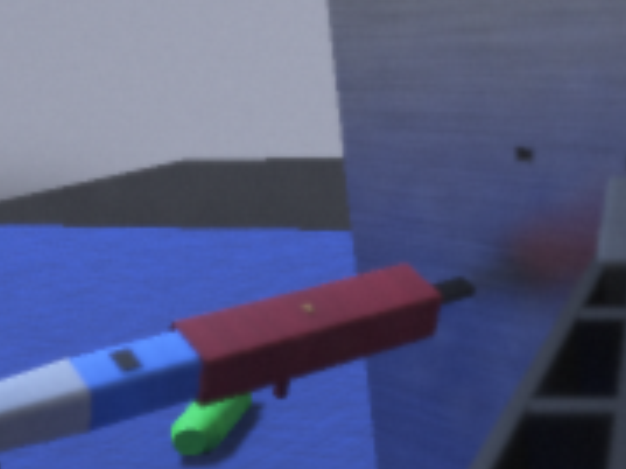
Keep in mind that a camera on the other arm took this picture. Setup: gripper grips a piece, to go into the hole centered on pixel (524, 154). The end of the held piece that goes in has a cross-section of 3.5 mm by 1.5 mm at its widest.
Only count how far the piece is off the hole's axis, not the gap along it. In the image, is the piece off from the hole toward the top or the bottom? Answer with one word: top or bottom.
bottom
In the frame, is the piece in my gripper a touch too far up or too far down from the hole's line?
down
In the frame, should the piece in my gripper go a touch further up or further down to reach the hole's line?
up
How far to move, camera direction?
21 mm toward the camera.
